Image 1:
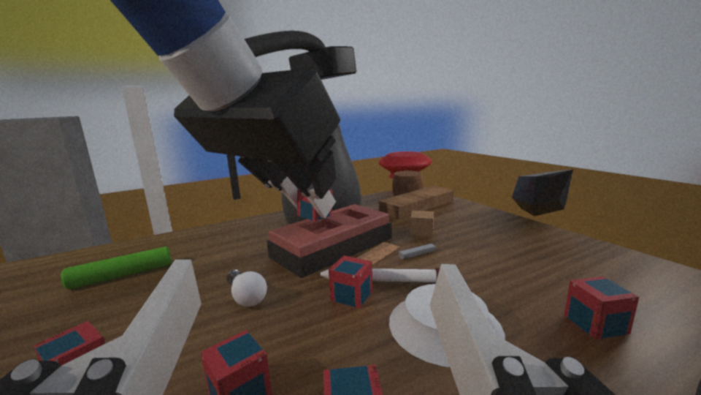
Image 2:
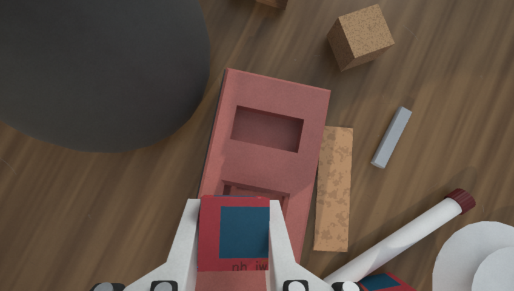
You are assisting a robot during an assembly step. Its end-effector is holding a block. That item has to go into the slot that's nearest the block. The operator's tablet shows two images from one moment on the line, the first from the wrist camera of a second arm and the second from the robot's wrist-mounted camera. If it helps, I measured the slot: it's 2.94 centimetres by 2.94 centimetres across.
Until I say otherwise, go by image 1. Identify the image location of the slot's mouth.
[320, 225]
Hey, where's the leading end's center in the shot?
[314, 215]
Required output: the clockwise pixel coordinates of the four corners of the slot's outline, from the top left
[299, 225], [322, 217], [341, 224], [317, 233]
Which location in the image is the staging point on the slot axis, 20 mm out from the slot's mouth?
[319, 205]
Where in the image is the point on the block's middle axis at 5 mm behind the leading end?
[314, 210]
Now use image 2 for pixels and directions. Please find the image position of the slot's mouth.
[248, 221]
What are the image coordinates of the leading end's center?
[231, 223]
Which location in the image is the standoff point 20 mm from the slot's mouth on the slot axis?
[250, 231]
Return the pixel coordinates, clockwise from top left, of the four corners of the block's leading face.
[204, 194], [259, 195], [258, 252], [201, 253]
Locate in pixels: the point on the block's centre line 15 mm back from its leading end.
[233, 228]
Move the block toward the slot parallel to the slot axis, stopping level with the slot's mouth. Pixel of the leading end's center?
[232, 220]
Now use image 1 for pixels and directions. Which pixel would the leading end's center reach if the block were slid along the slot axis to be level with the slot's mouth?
[315, 223]
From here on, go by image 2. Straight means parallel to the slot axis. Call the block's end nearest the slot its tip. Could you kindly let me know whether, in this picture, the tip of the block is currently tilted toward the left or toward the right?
The tip is tilted toward the left.
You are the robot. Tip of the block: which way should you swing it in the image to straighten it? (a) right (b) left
a
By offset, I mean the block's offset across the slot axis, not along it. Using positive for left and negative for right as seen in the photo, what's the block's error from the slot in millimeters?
+7.8 mm
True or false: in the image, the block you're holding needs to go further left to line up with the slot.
False
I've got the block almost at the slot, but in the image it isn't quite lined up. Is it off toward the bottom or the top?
top
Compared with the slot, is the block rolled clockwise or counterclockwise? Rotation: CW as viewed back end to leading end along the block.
Counterclockwise
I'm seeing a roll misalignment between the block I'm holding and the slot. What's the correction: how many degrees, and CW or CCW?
10° CW
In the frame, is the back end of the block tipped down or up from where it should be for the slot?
up
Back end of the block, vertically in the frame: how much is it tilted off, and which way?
3°, up
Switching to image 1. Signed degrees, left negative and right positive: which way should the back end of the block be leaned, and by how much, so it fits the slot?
-5°
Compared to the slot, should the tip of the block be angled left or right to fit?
Right.
